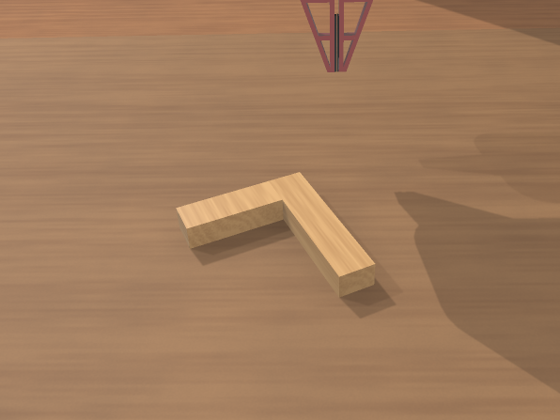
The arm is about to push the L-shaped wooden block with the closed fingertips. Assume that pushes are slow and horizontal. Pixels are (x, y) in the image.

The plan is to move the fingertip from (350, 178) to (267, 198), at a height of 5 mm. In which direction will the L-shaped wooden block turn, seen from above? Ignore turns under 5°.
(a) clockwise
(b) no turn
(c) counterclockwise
c

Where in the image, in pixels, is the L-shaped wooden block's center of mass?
(283, 223)
